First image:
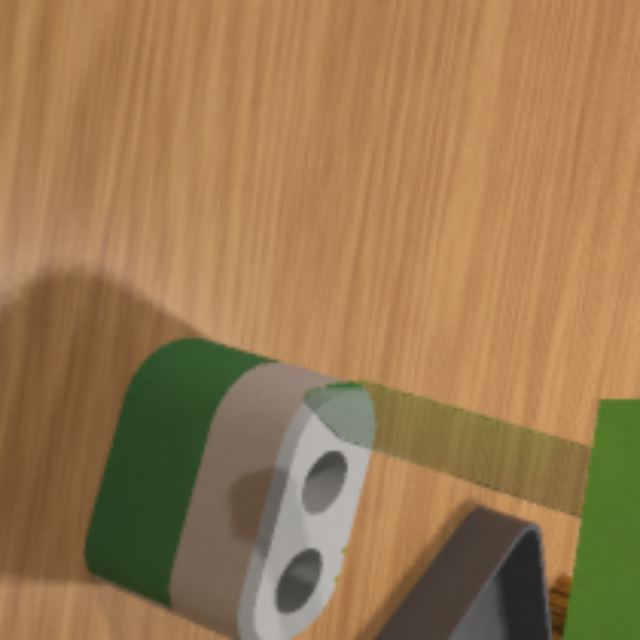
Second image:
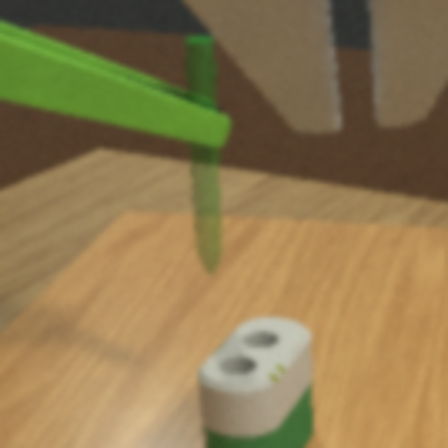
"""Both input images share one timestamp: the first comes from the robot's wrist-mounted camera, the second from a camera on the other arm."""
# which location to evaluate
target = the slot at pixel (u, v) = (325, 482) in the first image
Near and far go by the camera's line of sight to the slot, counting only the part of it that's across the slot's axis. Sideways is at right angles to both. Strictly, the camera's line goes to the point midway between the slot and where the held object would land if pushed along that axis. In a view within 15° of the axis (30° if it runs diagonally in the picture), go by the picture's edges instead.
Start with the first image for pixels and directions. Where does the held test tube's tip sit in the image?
x=308, y=396

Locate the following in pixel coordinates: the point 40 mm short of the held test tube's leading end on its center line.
x=539, y=467

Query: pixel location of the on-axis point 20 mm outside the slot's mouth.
x=415, y=513

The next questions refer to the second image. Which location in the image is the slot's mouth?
x=260, y=339

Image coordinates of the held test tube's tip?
x=211, y=273

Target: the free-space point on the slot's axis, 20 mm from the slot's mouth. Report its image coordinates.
x=258, y=283

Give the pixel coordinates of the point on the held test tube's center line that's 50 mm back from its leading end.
x=203, y=132

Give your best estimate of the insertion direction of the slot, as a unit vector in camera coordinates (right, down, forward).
[-0.02, 0.92, 0.39]

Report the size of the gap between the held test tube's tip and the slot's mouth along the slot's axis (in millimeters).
12 mm

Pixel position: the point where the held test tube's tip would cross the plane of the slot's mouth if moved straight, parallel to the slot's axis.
x=213, y=305

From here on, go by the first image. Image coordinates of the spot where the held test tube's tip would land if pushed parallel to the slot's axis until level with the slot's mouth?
x=248, y=377

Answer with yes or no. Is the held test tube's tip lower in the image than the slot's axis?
no

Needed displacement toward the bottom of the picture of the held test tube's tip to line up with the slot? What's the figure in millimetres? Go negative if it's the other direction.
12

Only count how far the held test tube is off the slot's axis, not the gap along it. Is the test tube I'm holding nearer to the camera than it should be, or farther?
It's nearer than it should be.
